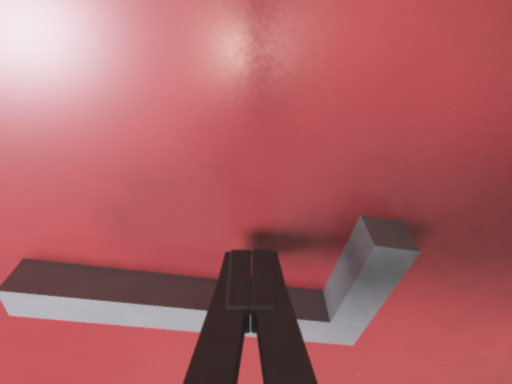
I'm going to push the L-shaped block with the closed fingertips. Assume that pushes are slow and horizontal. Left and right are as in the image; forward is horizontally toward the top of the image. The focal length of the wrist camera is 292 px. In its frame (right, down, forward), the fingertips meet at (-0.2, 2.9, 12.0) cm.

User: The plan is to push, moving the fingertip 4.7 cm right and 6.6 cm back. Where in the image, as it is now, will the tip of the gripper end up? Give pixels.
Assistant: (338, 344)

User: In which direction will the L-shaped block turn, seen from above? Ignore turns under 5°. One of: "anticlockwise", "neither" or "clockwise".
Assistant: clockwise
